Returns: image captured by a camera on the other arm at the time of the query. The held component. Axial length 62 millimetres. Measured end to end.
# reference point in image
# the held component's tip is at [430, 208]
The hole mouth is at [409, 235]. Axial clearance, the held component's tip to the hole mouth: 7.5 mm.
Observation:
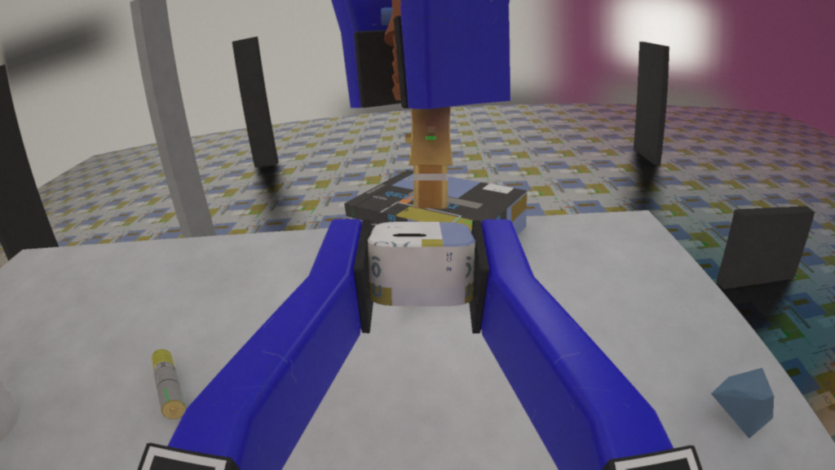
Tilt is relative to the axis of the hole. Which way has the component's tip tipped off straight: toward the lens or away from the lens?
Toward the lens, by 6°.
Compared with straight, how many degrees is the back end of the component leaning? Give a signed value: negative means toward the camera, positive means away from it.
+6°
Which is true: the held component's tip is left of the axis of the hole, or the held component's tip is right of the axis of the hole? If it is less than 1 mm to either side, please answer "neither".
Right
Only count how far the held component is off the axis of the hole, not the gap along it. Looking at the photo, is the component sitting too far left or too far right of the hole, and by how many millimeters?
Too far right, 5.4 mm
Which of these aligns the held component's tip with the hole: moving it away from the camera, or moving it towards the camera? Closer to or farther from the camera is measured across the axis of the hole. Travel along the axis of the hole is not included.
Away
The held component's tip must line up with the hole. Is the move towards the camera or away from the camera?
Away
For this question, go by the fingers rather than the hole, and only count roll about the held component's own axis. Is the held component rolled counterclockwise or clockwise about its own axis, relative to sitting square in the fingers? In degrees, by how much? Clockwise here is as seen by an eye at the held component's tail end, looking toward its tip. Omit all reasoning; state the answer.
31° clockwise
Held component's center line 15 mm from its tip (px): [430, 149]
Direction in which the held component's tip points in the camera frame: [0.00, 0.99, 0.13]
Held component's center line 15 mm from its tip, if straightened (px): [430, 149]
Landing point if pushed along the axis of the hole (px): [430, 237]
